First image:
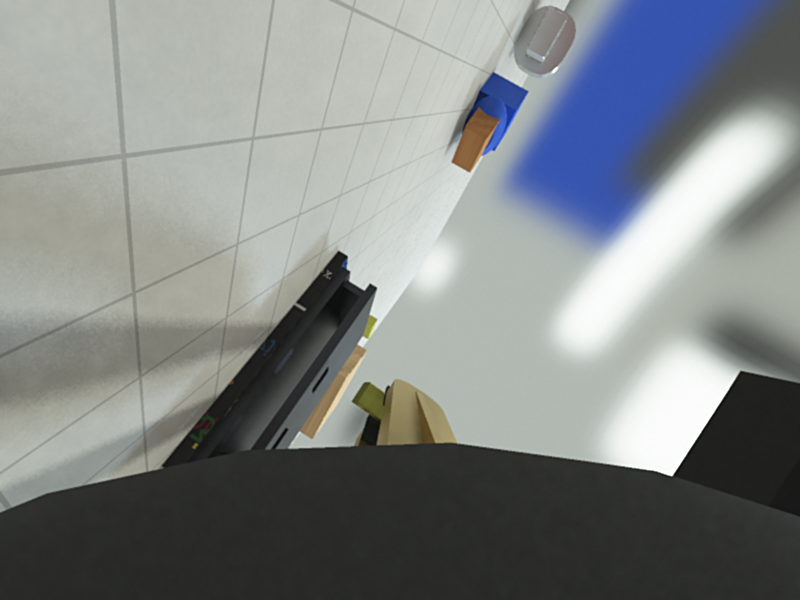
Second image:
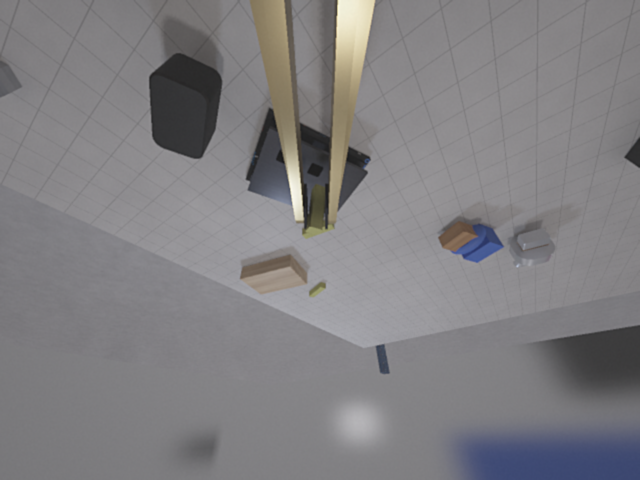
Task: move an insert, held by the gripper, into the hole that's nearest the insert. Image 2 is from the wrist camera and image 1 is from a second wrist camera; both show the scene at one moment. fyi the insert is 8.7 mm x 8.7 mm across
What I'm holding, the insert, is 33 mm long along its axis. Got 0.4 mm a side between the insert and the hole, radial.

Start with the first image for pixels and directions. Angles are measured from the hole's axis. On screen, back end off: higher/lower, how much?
Lower, 3°
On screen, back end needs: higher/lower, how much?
Higher, 3°
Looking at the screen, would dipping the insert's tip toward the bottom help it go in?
Yes
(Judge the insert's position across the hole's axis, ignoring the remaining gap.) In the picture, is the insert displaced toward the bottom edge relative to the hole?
No
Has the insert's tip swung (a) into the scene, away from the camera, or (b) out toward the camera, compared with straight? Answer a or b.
b
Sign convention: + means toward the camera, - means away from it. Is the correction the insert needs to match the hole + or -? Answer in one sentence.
The correction is +.
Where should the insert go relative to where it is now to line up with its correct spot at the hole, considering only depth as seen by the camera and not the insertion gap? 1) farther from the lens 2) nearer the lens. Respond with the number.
2
